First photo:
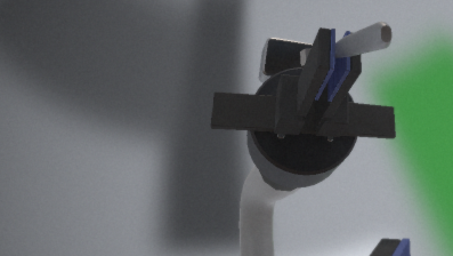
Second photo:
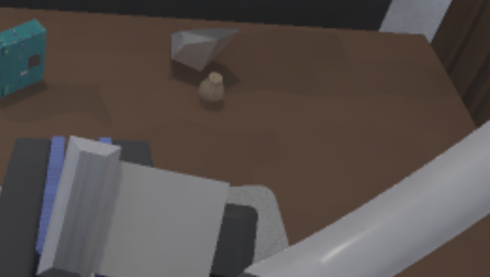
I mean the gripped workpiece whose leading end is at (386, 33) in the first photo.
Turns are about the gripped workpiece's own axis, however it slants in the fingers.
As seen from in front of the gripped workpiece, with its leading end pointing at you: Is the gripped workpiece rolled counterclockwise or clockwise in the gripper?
Counterclockwise
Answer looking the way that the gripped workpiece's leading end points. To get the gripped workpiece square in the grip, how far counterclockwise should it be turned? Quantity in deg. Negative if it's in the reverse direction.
+12
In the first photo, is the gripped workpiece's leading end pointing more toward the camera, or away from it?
Toward
